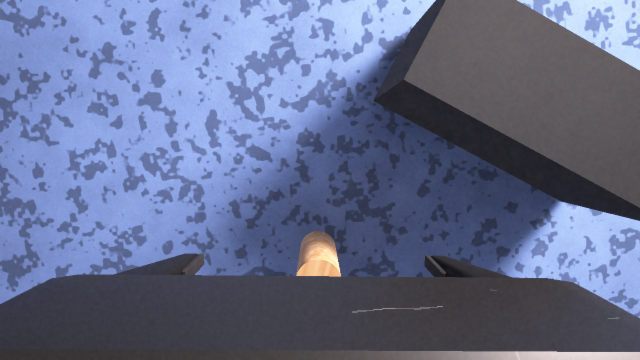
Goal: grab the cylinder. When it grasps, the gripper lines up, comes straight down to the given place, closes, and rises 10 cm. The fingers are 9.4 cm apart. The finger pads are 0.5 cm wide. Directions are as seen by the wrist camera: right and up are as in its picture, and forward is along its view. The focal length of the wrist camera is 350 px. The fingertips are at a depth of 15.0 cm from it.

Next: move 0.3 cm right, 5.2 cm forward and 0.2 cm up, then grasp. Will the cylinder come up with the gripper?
No.

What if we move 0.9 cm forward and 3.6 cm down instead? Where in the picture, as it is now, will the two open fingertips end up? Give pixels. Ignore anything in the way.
[210, 333] and [418, 334]

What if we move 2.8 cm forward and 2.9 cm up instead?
[222, 189] and [407, 191]

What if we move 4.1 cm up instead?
[204, 162] and [424, 165]

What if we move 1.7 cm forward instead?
[216, 250] and [413, 252]
